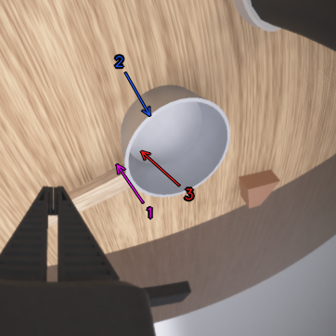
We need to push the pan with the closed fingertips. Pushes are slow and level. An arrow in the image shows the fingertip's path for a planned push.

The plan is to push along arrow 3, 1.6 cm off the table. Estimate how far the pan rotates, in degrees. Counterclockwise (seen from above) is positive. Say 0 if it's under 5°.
-37
